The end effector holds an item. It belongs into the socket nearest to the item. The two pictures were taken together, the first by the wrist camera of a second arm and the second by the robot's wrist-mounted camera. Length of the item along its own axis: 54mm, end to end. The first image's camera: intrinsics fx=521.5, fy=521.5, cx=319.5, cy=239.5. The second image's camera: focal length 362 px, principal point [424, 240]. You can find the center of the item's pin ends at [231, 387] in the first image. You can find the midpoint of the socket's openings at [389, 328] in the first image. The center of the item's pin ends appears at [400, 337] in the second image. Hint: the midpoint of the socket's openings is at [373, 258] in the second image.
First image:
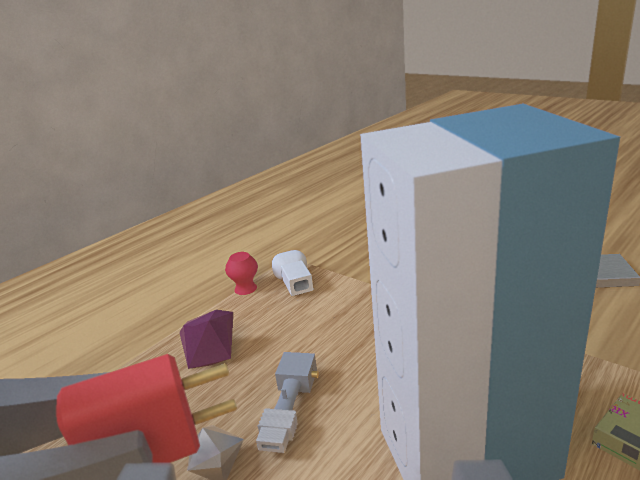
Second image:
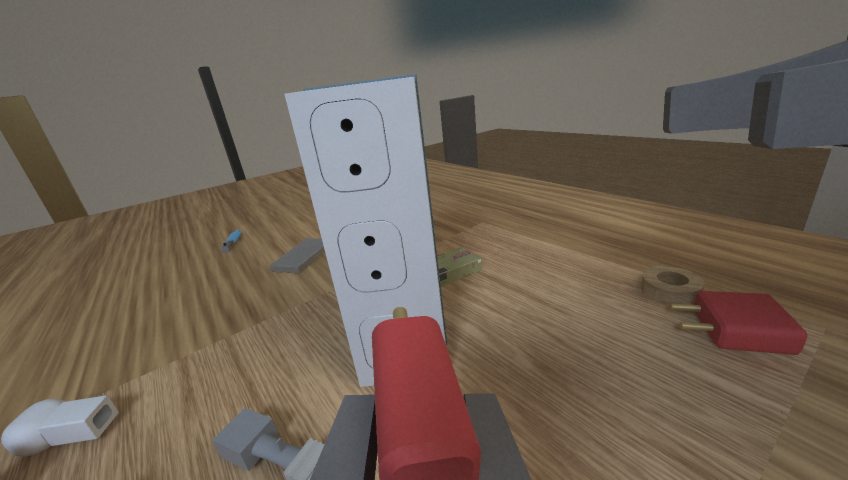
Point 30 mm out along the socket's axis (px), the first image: [320, 345]
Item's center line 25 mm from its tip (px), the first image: [163, 411]
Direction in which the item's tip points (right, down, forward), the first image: [0.92, -0.26, 0.29]
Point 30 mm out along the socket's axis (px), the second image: [364, 291]
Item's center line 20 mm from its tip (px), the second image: [408, 384]
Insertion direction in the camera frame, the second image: [-0.01, -0.41, 0.91]
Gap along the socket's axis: 68 mm
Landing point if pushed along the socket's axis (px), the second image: [406, 245]
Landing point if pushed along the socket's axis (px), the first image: [404, 344]
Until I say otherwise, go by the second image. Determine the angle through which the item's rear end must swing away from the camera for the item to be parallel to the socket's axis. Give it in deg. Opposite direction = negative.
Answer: 3
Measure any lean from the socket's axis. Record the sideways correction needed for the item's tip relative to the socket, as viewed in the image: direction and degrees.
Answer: Right, 8°
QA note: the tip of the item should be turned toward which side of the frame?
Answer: Right
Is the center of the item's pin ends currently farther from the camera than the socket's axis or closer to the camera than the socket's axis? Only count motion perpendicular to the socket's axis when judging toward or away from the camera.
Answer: Closer
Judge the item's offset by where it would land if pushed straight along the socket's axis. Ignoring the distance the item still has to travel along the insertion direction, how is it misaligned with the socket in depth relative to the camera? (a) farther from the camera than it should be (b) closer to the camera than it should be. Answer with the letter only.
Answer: b
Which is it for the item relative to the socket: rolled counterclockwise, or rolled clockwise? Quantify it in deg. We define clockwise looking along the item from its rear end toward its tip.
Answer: 7° clockwise
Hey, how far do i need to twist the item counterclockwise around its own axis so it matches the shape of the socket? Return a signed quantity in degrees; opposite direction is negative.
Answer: 7
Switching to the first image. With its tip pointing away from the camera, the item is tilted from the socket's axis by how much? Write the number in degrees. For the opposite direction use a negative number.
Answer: 7
